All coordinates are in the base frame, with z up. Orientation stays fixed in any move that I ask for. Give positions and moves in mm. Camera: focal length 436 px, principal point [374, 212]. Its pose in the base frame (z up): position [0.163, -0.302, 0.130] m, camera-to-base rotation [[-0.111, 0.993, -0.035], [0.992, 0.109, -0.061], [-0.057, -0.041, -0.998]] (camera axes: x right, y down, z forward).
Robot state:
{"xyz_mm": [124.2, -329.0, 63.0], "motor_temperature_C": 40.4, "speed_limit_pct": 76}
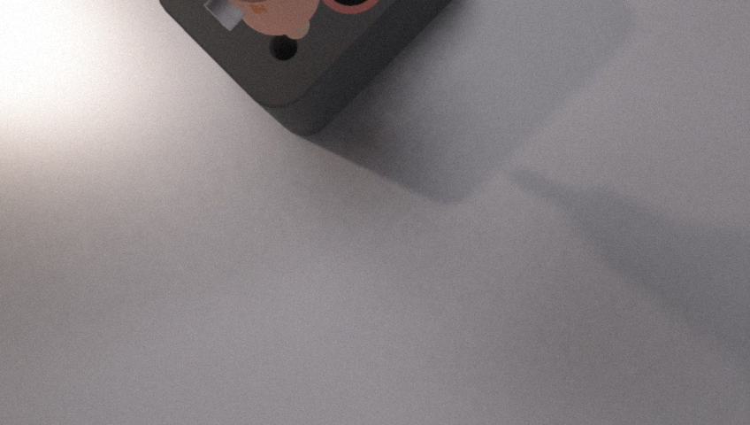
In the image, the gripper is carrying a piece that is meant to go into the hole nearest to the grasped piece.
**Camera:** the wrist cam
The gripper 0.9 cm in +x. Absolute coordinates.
[133.2, -329.0, 63.0]
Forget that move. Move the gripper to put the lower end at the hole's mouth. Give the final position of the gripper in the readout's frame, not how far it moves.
[125.4, -333.9, 54.3]
